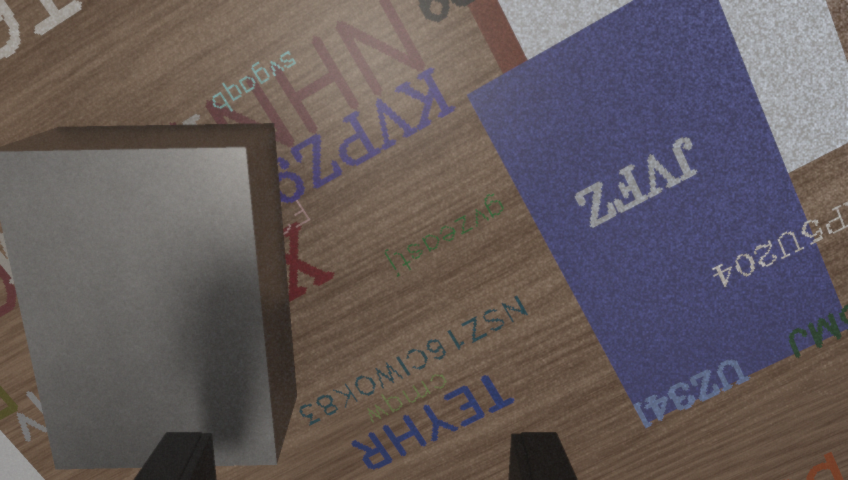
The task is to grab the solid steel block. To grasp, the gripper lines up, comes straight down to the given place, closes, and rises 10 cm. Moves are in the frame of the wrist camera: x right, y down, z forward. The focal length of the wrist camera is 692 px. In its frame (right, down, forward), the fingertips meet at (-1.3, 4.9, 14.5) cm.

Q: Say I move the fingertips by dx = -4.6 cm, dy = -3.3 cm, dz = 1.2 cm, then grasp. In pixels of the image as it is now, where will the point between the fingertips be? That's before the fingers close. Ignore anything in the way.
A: (165, 309)

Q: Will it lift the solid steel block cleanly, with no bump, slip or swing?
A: Yes.

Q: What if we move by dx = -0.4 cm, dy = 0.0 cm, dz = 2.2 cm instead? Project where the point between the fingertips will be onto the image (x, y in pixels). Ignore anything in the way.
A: (353, 443)

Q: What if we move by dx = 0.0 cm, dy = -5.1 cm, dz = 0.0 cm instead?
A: (363, 230)

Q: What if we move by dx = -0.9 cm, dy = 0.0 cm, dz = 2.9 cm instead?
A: (337, 435)
